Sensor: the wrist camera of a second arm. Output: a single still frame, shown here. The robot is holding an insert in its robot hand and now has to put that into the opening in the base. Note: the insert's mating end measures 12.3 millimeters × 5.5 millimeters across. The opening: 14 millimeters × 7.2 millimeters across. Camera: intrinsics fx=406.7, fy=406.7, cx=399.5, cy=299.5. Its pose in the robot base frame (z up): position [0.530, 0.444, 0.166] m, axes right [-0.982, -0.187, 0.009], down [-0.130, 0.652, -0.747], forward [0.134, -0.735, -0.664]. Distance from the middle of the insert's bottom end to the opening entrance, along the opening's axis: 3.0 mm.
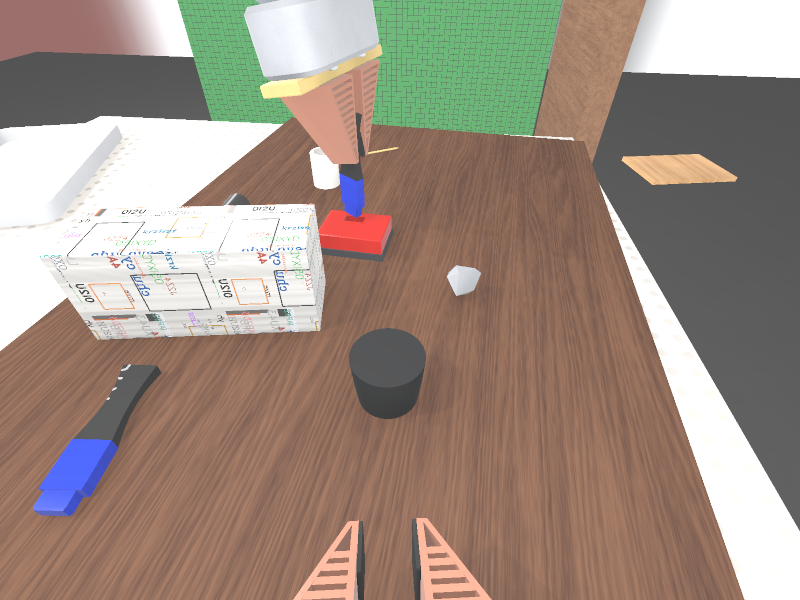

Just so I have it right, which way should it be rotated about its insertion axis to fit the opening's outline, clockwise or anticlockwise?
Anticlockwise
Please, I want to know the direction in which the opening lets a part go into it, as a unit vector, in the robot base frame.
[0.00, 0.00, -1.00]
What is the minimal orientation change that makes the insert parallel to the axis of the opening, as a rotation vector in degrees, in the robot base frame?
[-1, 1, 0]
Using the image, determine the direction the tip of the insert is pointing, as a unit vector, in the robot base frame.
[0.03, 0.01, -1.00]
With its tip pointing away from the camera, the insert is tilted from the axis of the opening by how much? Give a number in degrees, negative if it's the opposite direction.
0
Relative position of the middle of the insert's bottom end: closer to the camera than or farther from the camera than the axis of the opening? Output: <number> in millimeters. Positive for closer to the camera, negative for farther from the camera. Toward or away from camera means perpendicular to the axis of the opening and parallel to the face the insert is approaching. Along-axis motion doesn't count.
-2
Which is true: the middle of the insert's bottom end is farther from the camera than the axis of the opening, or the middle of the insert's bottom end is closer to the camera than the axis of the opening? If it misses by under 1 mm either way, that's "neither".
farther
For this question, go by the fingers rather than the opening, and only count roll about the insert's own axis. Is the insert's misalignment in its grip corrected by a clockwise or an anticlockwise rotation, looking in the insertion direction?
Anticlockwise
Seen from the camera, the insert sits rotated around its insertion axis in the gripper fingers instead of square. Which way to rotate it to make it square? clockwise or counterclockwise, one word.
counterclockwise
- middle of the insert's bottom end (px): [353, 213]
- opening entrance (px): [354, 218]
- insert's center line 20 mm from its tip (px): [352, 187]
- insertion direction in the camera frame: [-0.01, 0.75, 0.66]
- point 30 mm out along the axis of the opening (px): [351, 179]
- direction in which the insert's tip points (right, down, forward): [-0.04, 0.75, 0.66]
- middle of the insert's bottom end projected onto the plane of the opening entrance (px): [353, 217]
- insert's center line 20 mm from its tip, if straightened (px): [351, 187]
